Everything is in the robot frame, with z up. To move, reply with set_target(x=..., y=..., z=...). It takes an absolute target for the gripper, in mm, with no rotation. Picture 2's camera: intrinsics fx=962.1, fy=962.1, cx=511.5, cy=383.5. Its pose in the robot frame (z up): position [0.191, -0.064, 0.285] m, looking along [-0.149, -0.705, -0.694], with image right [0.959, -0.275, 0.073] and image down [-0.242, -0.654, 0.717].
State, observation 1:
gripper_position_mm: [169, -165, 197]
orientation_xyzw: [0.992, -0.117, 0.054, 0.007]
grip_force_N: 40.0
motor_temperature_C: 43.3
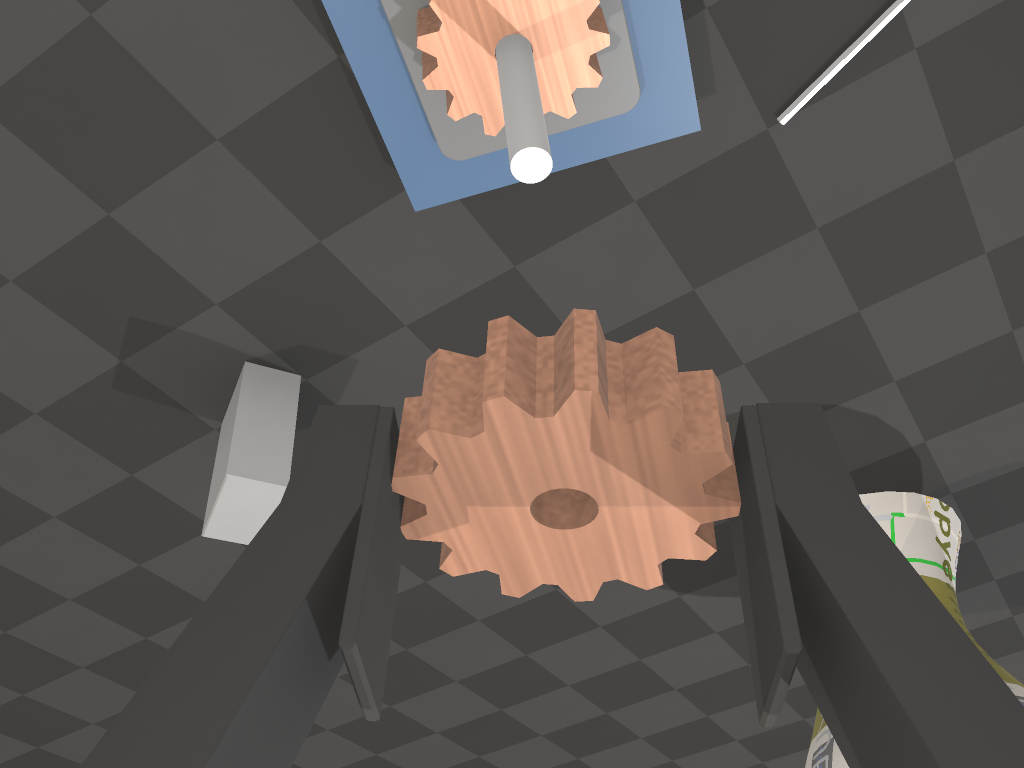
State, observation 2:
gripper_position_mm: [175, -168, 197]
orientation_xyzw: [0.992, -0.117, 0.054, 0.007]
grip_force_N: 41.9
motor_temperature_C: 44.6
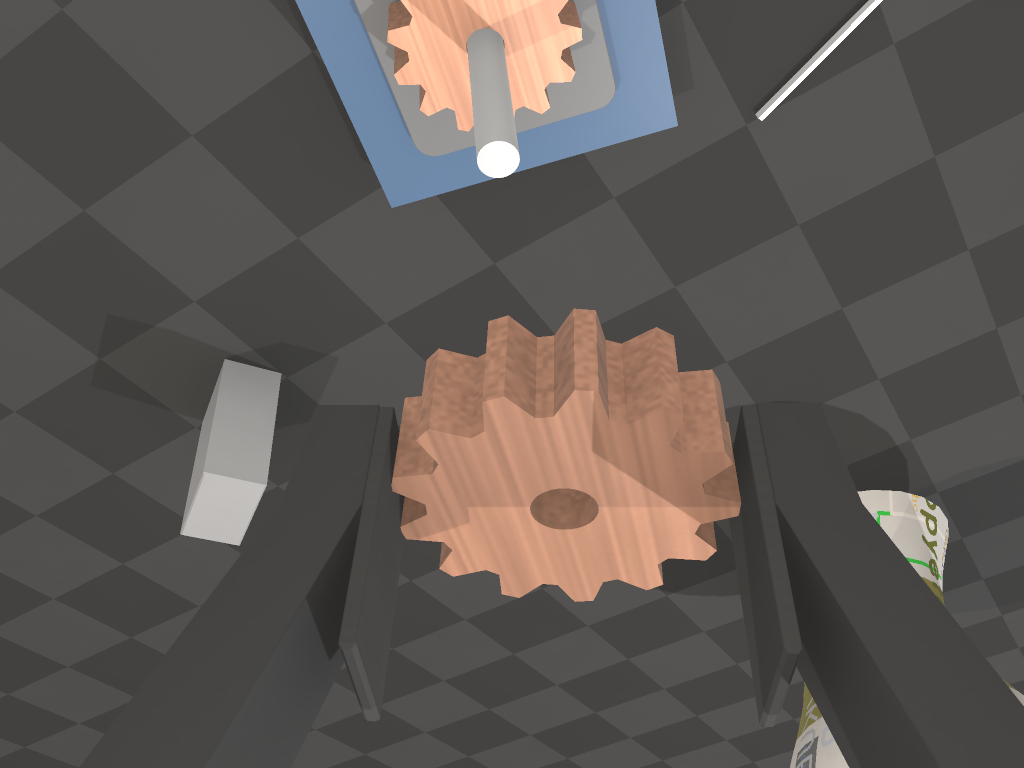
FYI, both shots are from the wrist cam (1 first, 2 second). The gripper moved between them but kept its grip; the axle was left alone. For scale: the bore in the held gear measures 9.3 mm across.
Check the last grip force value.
41.9 N
